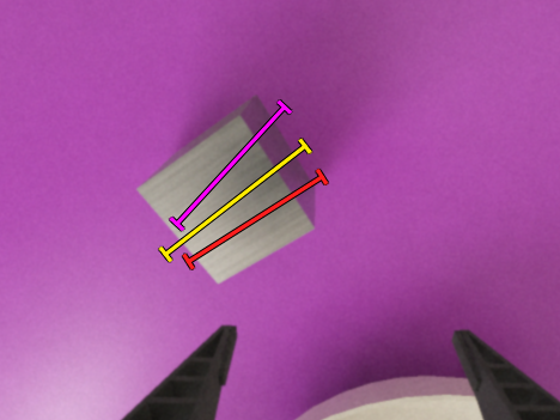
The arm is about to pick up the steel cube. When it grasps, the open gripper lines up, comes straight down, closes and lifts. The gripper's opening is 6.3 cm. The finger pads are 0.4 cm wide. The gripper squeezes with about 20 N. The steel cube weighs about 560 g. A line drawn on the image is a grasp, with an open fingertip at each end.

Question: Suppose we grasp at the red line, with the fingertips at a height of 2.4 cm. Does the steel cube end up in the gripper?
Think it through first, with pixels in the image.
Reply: Open fingertips: [188, 261] and [322, 176]
Way in: clear.
The fingers overlap it by 1.7 cm from their tips.
Width at the pads: 4.1 cm
Once gripped, the pads press on it head-on.
Weight: about 560 g
Center of mass: [237, 188], 1.2 cm horizontally from the middle of where it's gripped
The pads can hold that.
Answer: Yes.
